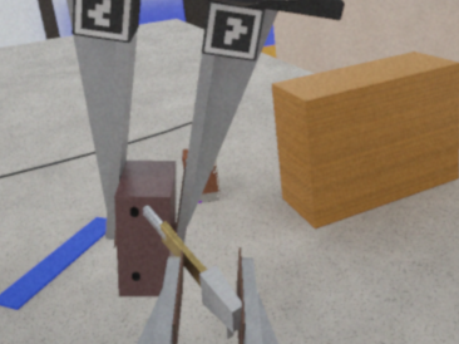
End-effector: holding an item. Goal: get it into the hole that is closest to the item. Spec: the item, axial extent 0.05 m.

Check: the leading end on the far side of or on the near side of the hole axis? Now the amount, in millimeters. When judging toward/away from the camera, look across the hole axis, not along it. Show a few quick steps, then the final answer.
Leading end at (146, 210), hole at (134, 212)
Gap along the axis ≈ 5.9 mm
Pushed straight in, it lands at (149, 200)
Its miss has a component of 14.9 px to the near side
Scale that way ≈ 2.65 px/mm
Offset = 14.9 / 2.65 = 5.6 mm
So: near side, 5.6 mm
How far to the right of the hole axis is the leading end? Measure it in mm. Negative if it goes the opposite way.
3.5
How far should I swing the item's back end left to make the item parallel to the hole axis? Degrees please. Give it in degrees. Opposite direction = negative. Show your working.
Leading end at (146, 210)
50 mm back along its center line: (238, 318)
If it were straight, that would be at (114, 342)
The difference has a component of 117.0 px right
At about 4.35 px/mm, that's 117.0 / 4.35 = 26.9 mm
Its back end leans asin(26.9 / 50) = 33° that way, so its leading end points left
So: 33
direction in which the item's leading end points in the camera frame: [-0.60, -0.35, 0.72]
